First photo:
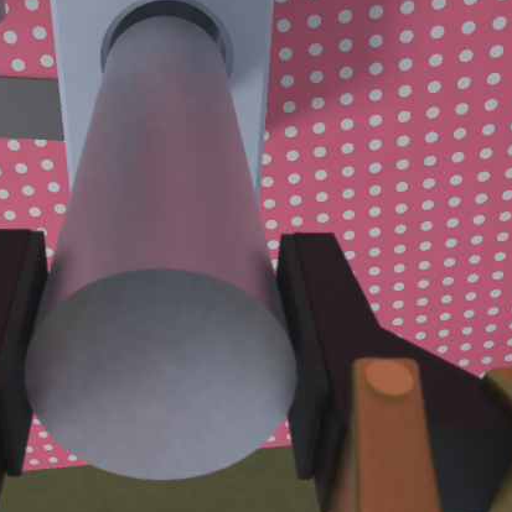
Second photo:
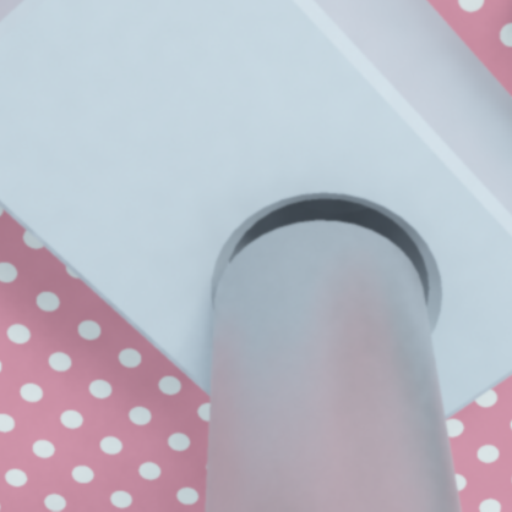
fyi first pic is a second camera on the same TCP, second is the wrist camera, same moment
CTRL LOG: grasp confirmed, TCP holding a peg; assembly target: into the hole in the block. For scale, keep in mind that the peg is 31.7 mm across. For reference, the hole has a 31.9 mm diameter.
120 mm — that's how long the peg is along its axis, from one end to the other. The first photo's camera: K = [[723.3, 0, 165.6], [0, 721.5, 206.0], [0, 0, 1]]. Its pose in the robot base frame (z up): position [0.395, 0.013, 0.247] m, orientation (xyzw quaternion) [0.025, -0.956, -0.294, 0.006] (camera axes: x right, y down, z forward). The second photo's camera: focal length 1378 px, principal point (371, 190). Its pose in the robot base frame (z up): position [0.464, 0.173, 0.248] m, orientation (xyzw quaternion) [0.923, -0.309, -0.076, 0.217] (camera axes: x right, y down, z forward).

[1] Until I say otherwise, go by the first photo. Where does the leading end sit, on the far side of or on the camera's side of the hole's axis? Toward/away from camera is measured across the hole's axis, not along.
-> far side
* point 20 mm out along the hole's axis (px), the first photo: (166, 92)
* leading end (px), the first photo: (165, 76)
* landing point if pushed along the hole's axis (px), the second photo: (321, 286)
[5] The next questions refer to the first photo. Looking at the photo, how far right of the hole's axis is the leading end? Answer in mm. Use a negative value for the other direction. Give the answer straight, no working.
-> -0.4
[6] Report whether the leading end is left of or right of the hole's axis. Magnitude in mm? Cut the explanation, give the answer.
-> left, 0.4 mm
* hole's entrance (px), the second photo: (326, 295)
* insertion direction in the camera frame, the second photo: [0.01, -0.45, 0.89]
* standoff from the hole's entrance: 6.5 mm
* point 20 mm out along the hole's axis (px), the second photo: (321, 368)
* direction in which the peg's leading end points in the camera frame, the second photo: [-0.07, -0.53, 0.85]
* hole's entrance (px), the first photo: (166, 60)
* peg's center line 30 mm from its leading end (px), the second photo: (328, 444)
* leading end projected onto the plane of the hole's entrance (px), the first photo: (165, 66)
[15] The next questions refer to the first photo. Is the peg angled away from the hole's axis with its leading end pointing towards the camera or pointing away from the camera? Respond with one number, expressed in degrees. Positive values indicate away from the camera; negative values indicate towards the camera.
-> 7
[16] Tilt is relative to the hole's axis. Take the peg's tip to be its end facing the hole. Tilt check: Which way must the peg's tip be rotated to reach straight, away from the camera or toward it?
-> The tip must be rotated 7° toward the camera.
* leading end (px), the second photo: (319, 308)
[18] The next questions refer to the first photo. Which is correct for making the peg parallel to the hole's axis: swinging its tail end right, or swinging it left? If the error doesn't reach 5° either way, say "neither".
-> neither
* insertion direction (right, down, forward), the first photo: [0.00, -0.56, 0.83]
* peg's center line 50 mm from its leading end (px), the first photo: (163, 150)
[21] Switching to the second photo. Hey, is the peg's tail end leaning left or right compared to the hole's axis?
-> right
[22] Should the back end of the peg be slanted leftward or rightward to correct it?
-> It should be slanted leftward.
